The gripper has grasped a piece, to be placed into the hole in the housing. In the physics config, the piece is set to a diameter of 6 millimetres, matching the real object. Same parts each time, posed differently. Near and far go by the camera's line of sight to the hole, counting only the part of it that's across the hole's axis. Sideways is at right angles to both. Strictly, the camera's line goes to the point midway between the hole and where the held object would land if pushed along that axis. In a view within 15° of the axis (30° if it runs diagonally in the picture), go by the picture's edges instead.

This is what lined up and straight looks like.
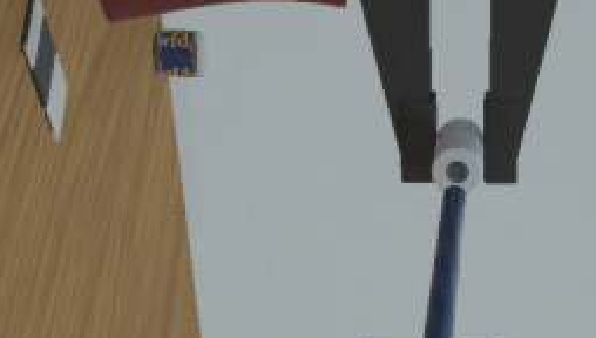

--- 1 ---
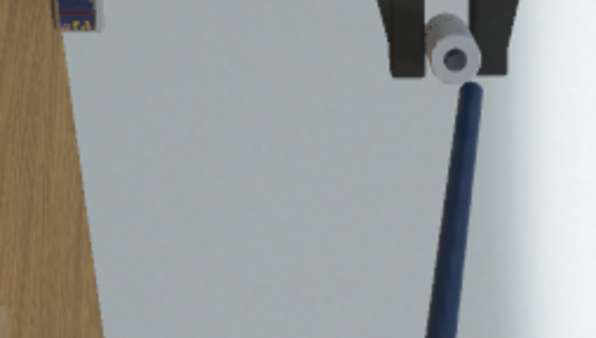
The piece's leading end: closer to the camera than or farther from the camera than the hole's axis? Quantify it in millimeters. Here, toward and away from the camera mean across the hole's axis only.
1.1 mm closer
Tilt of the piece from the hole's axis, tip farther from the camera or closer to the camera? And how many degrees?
12.7° closer
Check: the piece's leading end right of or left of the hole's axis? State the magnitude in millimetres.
0.5 mm right
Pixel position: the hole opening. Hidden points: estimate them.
(455, 60)

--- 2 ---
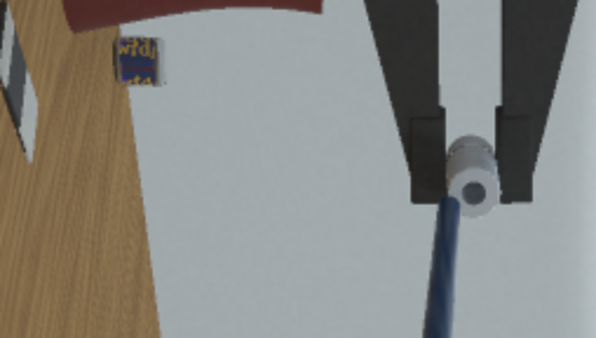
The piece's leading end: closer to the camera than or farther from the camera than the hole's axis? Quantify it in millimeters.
2.2 mm farther
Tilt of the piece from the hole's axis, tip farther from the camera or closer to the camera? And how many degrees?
2.2° farther
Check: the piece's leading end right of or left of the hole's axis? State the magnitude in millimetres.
6.7 mm left
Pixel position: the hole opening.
(473, 193)

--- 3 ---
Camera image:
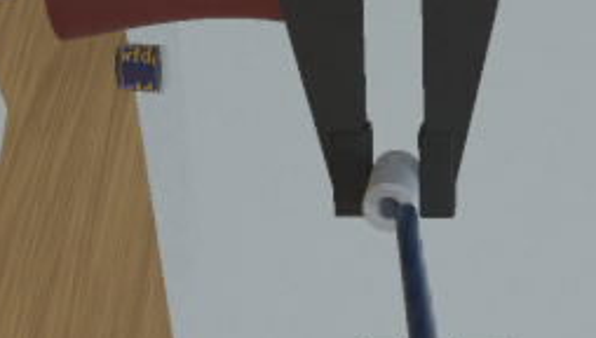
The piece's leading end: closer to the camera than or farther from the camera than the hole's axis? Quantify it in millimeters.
1.8 mm closer
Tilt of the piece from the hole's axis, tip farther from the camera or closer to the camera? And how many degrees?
4.6° farther
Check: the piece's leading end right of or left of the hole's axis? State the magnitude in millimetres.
4.6 mm right
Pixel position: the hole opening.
(388, 208)

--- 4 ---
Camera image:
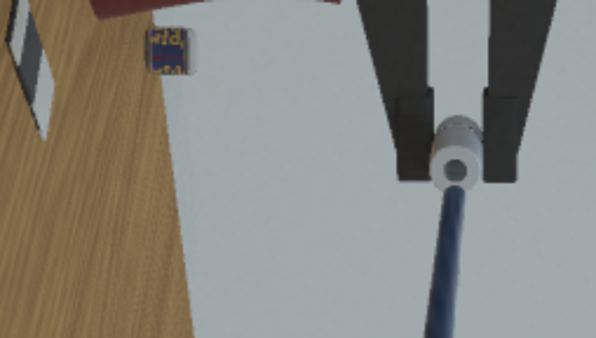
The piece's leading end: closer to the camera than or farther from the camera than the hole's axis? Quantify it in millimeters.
3.4 mm farther
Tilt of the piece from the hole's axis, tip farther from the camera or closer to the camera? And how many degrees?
0.0°
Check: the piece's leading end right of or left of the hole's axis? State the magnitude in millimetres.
0.4 mm right
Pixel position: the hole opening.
(455, 170)

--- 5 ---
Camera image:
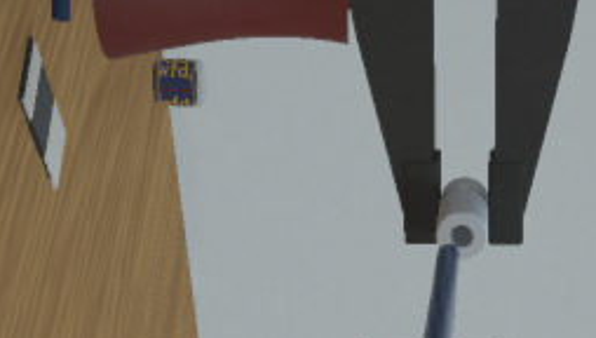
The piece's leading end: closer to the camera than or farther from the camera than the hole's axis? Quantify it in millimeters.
2.6 mm farther
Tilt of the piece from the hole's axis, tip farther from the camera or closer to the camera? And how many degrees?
9.9° farther
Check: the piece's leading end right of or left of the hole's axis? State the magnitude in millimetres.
3.1 mm left
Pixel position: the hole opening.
(461, 236)

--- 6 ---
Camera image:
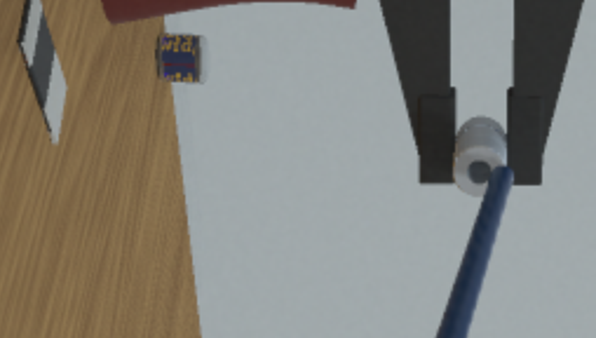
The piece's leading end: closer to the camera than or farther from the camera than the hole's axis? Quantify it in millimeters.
0.2 mm closer
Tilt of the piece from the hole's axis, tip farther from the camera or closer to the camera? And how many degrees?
4.6° closer
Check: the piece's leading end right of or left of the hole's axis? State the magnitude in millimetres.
6.0 mm right
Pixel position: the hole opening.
(479, 172)

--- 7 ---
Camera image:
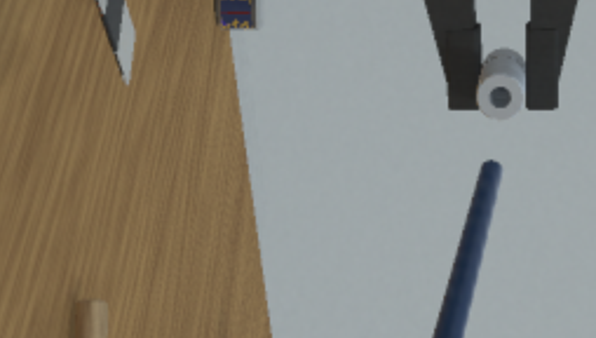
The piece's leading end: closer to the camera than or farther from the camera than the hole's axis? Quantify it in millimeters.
4.7 mm farther
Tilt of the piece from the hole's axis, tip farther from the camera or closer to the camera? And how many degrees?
2.8° closer
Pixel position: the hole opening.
(500, 97)
